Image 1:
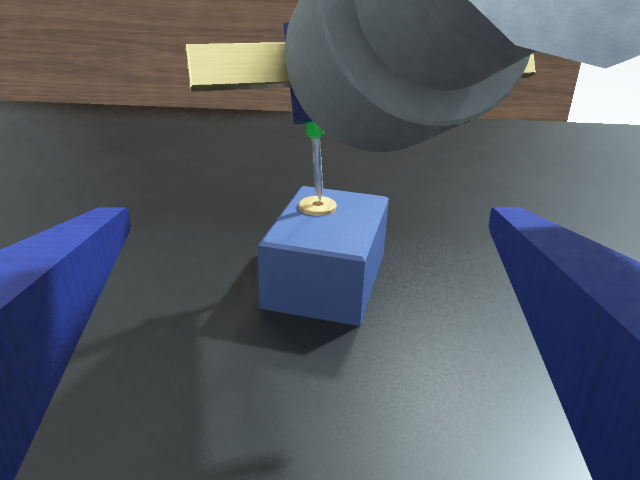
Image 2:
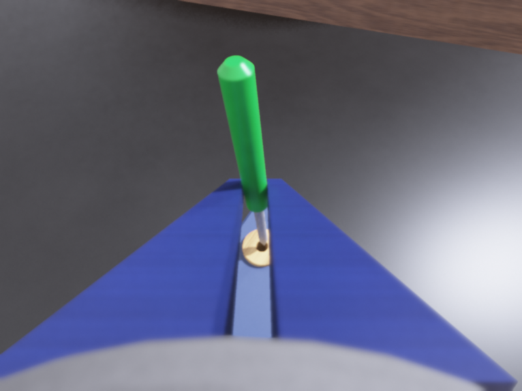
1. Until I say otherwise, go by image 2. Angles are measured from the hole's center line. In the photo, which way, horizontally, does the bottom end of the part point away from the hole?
Right

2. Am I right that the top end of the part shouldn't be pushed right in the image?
No

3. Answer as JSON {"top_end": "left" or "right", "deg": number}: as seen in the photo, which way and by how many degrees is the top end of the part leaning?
{"top_end": "left", "deg": 5}

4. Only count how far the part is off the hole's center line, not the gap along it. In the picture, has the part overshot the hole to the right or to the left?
It has overshot to the right.

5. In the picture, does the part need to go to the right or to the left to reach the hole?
It needs to go to the left.

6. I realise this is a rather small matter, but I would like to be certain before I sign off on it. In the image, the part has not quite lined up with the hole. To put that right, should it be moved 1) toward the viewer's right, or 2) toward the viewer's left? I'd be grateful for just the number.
2

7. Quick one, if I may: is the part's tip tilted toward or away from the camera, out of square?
Toward

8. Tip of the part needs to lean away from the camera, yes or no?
Yes
